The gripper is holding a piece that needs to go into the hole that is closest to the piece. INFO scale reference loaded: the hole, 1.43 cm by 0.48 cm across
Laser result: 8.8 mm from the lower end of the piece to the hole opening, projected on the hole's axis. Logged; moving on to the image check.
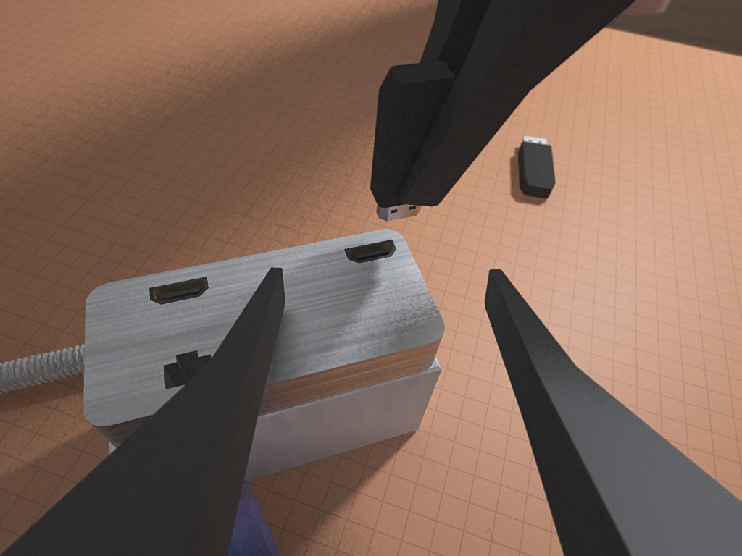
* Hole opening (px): (371, 252)
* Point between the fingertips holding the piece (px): (409, 188)
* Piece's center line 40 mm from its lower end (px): (417, 102)
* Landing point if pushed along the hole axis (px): (396, 233)

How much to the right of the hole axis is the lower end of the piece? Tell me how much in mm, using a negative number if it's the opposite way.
7.1

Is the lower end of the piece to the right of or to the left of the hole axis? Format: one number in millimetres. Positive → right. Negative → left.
7.1

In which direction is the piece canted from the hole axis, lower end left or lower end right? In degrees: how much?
0°

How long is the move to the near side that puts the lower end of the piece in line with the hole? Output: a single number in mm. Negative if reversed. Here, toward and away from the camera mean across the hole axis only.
9.6
